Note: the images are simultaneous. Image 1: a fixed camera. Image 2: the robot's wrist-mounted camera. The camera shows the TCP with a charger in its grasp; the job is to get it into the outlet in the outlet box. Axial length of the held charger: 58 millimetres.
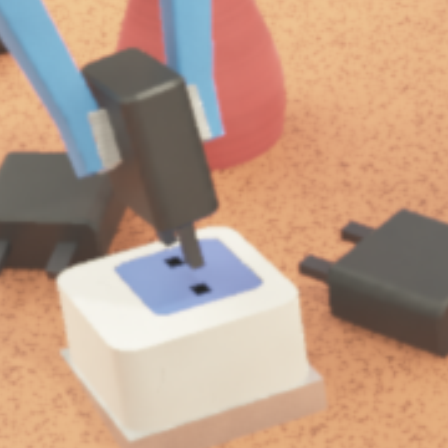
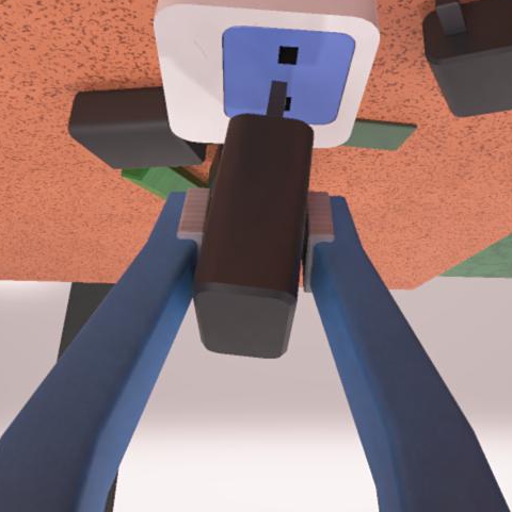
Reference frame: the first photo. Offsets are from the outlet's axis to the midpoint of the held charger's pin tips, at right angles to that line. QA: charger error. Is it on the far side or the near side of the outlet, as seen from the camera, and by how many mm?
Near side, 3.8 mm

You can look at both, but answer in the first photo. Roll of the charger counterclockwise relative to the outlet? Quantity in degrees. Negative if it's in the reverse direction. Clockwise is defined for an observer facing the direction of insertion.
1

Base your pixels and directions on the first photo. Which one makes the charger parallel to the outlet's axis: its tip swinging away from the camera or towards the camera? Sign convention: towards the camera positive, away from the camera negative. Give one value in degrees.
-1

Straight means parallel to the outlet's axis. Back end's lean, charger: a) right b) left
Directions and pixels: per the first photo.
b

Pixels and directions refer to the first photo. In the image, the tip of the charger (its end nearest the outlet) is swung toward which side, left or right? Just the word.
right
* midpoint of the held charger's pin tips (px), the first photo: [182, 254]
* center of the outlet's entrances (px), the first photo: [187, 275]
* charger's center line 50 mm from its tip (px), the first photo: [136, 96]
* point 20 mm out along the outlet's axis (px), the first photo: [177, 213]
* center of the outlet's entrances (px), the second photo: [285, 81]
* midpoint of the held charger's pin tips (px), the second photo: [277, 113]
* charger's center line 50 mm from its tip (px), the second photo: [249, 292]
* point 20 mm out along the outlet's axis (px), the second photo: [283, 142]
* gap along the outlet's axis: 8.7 mm
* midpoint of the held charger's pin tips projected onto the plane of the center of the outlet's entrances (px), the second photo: [278, 88]
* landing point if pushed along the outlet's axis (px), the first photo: [186, 281]
